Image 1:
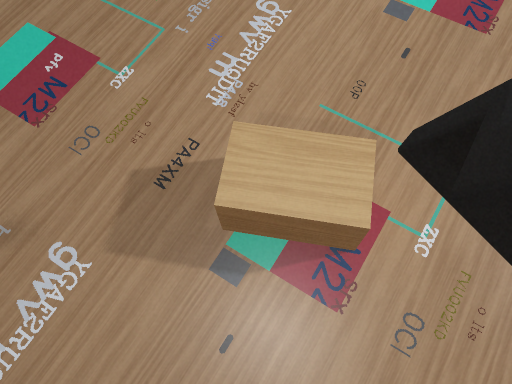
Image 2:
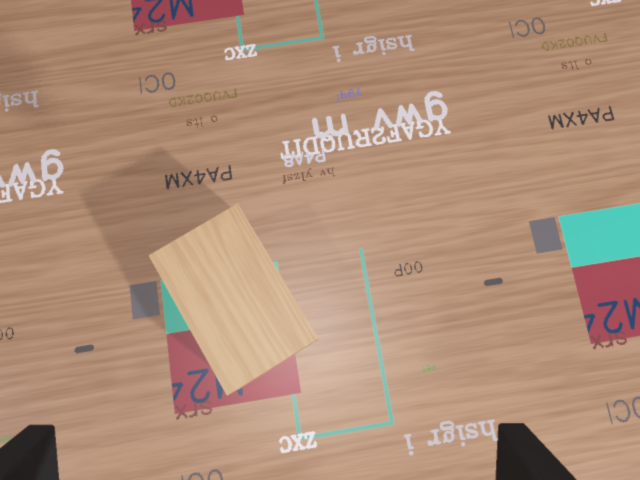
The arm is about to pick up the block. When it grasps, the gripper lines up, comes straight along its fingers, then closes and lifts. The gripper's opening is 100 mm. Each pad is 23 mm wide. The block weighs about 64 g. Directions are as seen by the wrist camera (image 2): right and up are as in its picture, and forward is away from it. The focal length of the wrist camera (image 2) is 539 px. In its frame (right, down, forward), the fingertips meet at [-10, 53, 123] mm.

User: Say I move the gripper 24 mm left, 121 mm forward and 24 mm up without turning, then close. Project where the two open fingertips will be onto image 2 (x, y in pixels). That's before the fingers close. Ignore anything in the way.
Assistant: [134, 303] and [354, 303]

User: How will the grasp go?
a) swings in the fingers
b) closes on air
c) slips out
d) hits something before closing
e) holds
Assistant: e

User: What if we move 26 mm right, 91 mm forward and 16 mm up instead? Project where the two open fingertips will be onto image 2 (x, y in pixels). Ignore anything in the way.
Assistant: [233, 332] and [485, 331]

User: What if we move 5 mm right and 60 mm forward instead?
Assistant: [157, 395] and [451, 394]
